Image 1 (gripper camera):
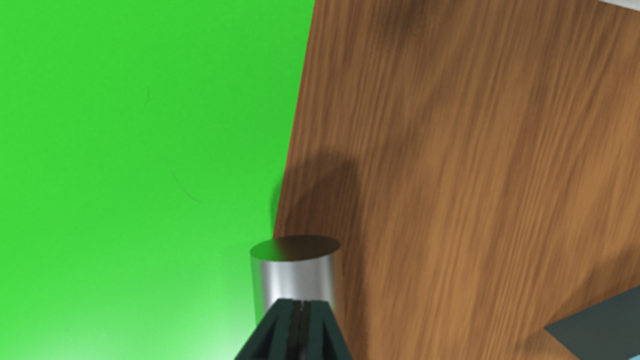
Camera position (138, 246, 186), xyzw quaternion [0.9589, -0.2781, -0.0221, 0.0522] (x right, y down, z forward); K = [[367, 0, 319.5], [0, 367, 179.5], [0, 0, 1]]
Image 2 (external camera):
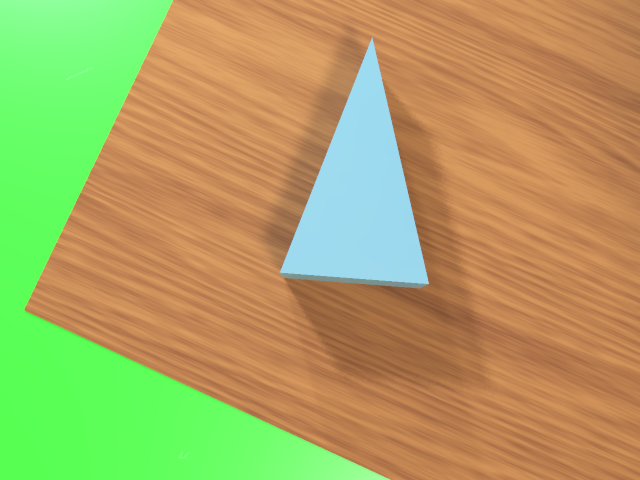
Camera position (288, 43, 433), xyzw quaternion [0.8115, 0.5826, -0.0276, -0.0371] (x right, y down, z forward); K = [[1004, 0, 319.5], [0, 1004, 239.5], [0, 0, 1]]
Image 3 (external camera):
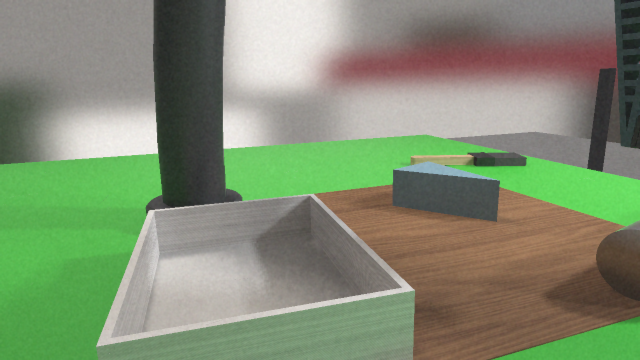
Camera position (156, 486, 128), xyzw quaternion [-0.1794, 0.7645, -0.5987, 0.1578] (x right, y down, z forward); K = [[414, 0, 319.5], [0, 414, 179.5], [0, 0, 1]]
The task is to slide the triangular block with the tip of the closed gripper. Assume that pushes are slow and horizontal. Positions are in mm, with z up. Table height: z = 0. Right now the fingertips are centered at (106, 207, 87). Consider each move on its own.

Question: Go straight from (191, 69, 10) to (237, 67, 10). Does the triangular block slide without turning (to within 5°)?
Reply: Yes.

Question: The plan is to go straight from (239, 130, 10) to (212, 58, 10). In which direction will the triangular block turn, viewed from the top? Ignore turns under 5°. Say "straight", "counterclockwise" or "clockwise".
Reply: counterclockwise

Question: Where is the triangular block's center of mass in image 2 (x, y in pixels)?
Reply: (358, 203)
